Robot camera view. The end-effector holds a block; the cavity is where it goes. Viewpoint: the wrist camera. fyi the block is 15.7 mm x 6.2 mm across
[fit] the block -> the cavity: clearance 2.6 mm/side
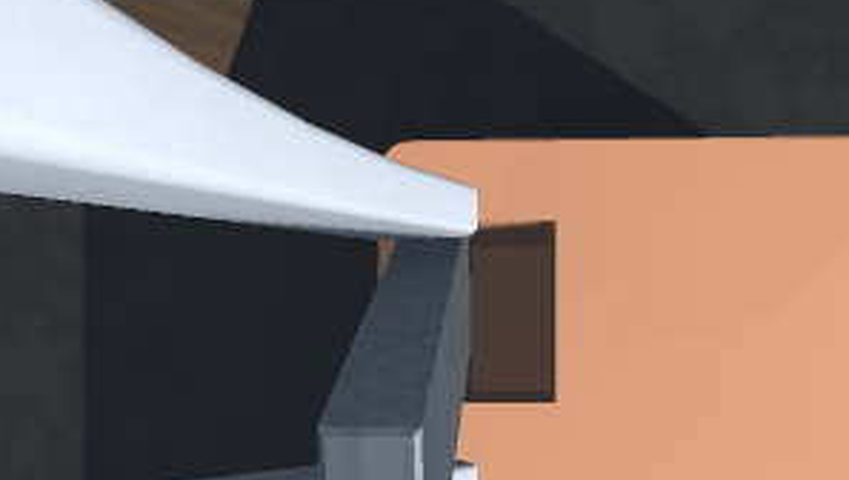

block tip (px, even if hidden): (441, 277)
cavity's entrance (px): (505, 311)
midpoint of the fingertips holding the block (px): (429, 348)
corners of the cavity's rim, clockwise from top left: (456, 221), (555, 220), (555, 402), (456, 402)
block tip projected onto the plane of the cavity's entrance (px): (445, 280)
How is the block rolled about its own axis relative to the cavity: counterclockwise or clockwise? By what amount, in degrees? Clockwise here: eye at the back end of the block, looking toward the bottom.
0.0°
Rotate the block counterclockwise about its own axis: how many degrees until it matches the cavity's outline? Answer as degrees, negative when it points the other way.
0.0
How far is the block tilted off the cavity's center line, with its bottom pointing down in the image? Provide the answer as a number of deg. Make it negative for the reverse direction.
-19.4
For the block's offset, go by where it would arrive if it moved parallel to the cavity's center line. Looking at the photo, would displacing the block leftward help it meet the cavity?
No
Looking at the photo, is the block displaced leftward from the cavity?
Yes
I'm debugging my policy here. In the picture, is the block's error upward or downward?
Upward
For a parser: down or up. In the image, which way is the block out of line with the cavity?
up
